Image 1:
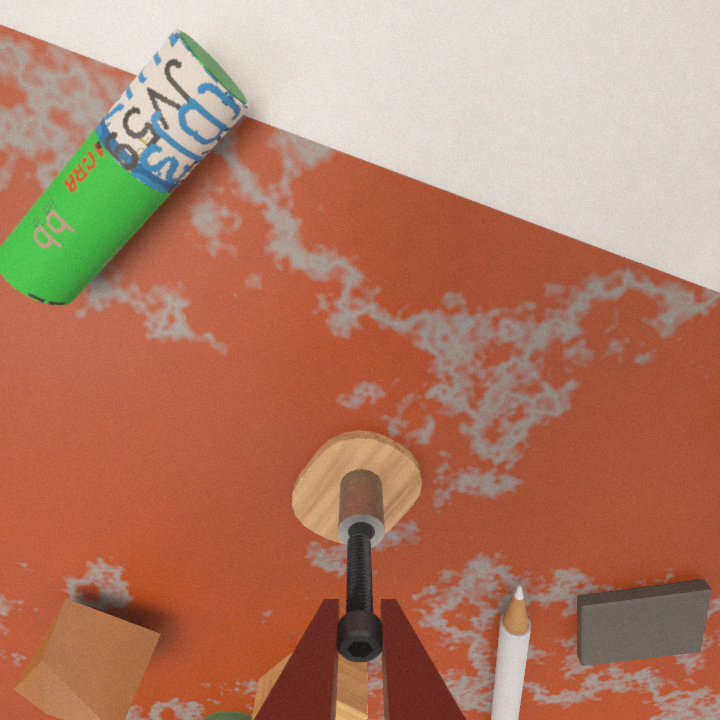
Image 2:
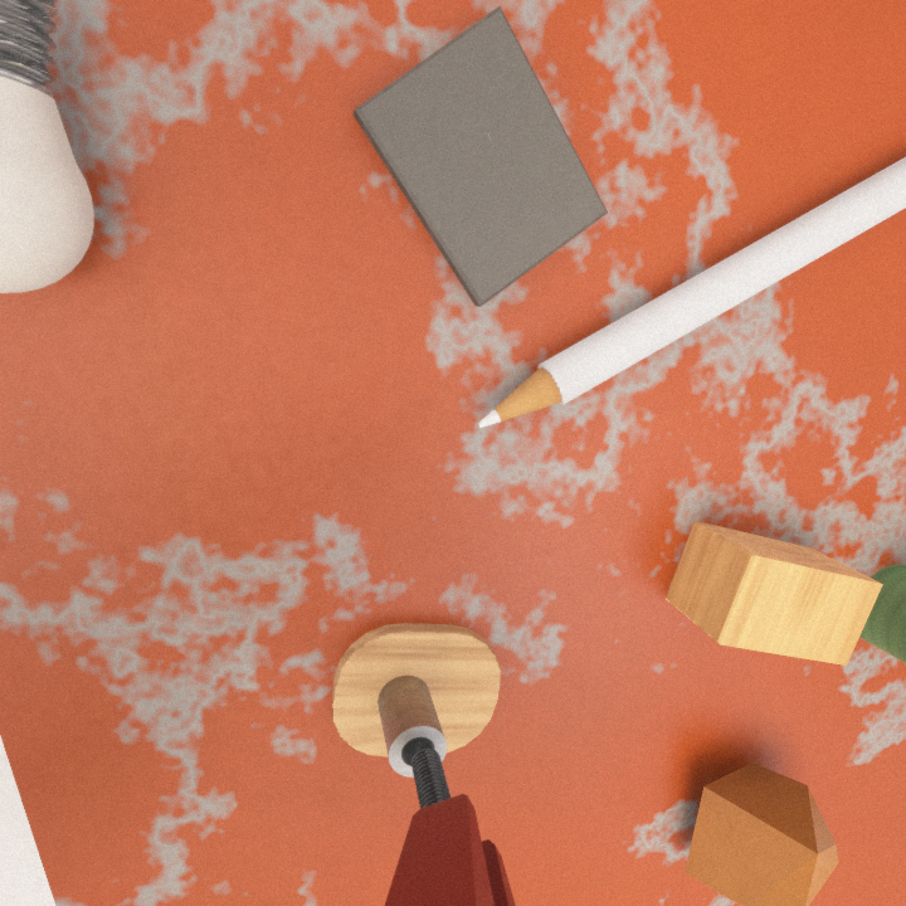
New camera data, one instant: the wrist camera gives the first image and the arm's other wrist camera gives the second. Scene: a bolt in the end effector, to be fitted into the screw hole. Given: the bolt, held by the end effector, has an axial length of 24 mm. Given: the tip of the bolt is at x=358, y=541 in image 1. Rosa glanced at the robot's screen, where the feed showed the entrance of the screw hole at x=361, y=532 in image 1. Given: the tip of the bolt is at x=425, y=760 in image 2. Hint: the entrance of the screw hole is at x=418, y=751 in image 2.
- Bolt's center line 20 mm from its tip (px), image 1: x=359, y=628
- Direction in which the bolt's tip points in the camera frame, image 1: [-0.01, -0.42, 0.91]
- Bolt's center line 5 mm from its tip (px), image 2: x=430, y=782
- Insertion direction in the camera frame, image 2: [-0.24, -0.25, 0.94]
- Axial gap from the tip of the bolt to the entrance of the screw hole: 1.9 mm
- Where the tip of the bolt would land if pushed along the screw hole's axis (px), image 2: x=423, y=751
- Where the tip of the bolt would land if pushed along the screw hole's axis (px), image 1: x=358, y=534
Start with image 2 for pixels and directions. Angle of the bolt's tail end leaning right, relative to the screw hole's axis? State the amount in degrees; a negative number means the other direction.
-2
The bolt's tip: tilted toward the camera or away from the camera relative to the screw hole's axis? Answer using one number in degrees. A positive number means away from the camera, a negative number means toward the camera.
0
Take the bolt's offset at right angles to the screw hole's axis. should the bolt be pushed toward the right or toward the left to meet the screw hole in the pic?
toward the left
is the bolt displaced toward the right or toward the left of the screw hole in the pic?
toward the right
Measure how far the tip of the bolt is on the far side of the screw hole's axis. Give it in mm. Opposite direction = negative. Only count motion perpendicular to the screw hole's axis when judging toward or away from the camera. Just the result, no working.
0.4
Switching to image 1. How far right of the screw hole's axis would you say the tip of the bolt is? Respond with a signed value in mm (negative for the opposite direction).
-0.5
